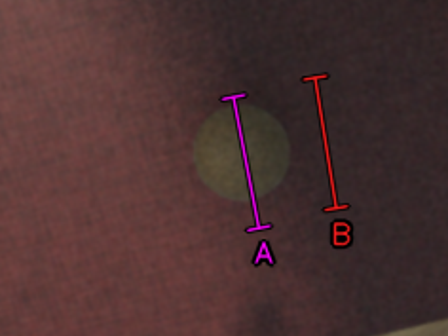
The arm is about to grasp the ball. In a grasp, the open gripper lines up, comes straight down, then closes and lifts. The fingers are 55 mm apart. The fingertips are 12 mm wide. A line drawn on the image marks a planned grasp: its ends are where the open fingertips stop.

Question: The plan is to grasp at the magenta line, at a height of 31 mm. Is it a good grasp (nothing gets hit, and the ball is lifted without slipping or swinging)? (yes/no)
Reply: no
